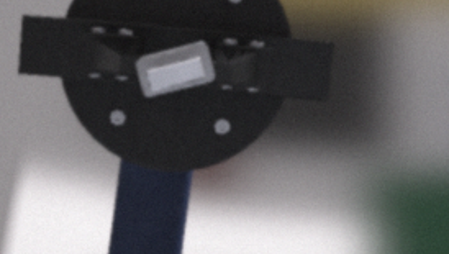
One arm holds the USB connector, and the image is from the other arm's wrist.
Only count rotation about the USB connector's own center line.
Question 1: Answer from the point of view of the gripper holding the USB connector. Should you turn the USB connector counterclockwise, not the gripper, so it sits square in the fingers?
Yes
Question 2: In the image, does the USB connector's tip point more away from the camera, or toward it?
Toward
